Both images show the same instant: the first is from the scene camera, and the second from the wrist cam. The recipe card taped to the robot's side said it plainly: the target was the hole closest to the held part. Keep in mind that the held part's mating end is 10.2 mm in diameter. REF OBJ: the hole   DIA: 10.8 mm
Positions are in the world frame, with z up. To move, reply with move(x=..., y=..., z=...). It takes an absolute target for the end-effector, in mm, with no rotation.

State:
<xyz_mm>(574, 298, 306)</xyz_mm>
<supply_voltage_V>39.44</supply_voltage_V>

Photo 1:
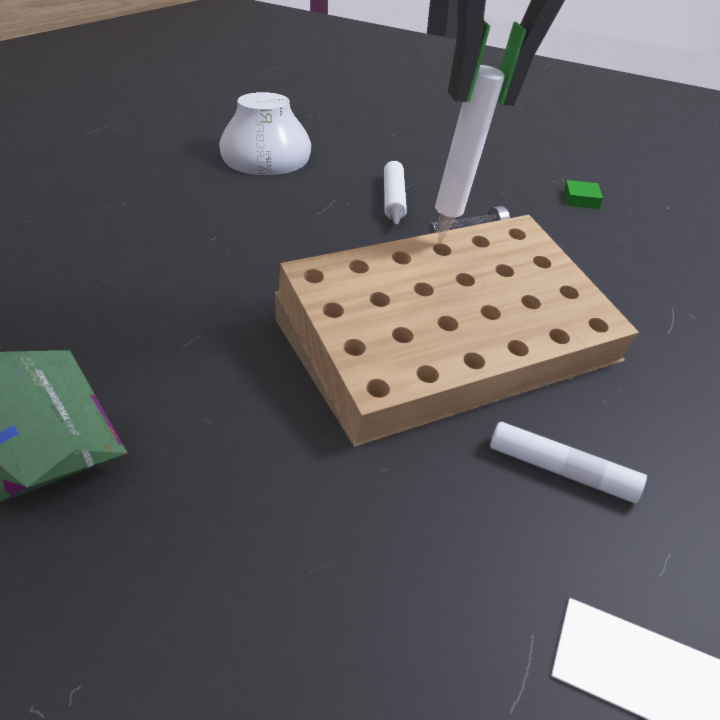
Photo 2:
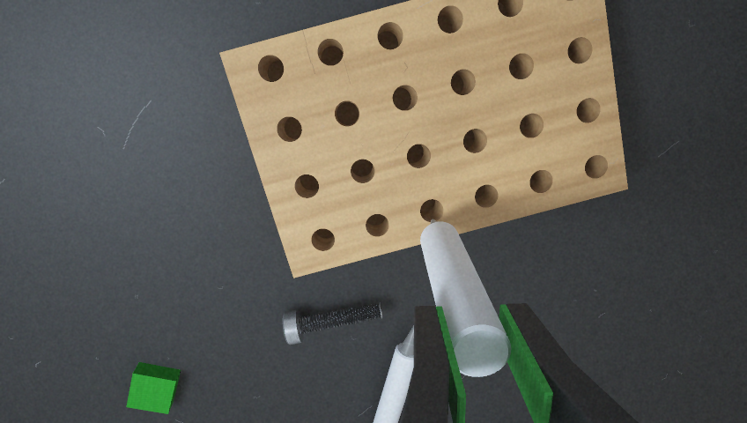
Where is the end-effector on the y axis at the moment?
298
